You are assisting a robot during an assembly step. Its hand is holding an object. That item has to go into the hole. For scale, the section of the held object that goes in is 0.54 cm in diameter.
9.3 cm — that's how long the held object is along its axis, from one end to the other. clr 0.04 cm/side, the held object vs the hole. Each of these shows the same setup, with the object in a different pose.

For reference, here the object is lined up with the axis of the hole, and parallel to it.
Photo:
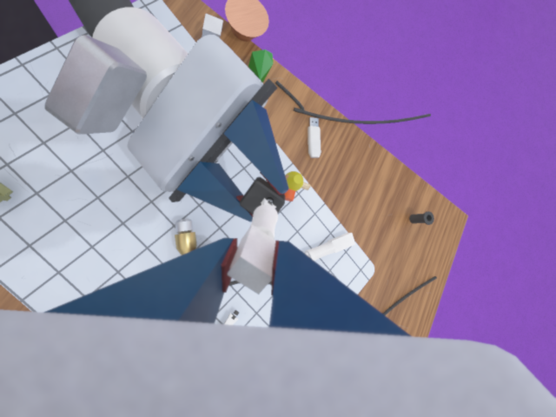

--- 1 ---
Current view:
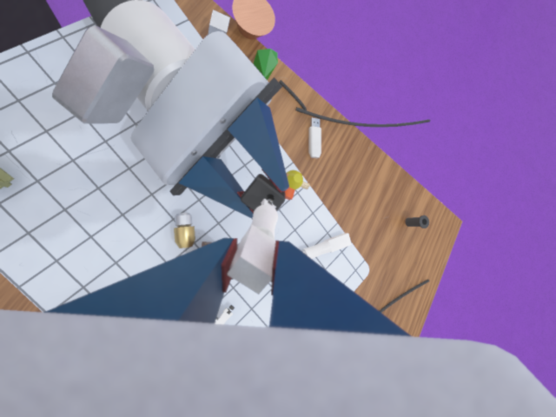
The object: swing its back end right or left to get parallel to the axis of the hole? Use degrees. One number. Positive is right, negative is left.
0
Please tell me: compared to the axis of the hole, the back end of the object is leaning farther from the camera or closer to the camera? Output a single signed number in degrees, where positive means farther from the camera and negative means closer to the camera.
0
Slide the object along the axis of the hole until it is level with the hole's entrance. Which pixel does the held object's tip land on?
(270, 199)

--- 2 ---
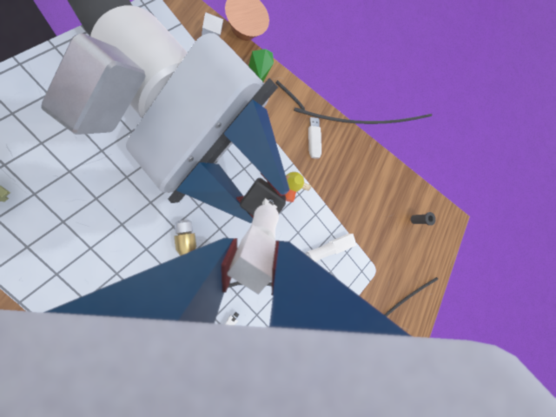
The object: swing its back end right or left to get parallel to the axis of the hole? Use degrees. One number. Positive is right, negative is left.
+1
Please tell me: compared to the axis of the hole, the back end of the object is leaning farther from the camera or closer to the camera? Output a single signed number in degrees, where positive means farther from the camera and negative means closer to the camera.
0
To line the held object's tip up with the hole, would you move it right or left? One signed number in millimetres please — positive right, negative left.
-0.2
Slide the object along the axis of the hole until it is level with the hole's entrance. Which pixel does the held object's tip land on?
(270, 202)
